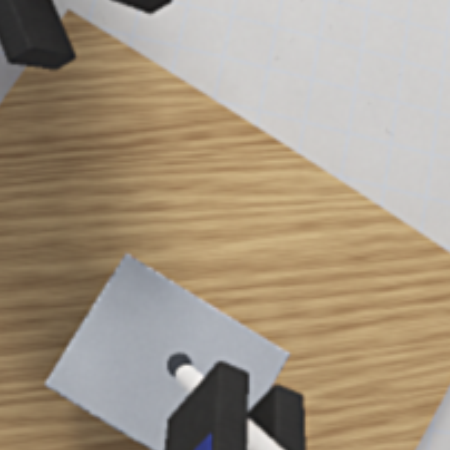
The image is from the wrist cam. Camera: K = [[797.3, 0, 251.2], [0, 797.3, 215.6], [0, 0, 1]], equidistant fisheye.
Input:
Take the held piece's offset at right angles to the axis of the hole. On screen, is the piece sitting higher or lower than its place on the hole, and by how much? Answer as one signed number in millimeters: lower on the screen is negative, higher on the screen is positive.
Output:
-2 mm

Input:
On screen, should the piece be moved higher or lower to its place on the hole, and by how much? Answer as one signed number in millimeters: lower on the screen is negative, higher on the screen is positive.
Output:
+2 mm

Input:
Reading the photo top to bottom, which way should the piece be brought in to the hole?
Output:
Toward the top

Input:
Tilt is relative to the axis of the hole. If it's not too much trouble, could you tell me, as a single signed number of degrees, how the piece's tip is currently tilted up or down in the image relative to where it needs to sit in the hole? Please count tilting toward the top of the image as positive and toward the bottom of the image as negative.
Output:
+11°

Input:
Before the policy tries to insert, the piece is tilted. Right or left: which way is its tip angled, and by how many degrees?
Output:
Left, 8 degrees

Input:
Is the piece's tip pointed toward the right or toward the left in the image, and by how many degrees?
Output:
Toward the left, 8°
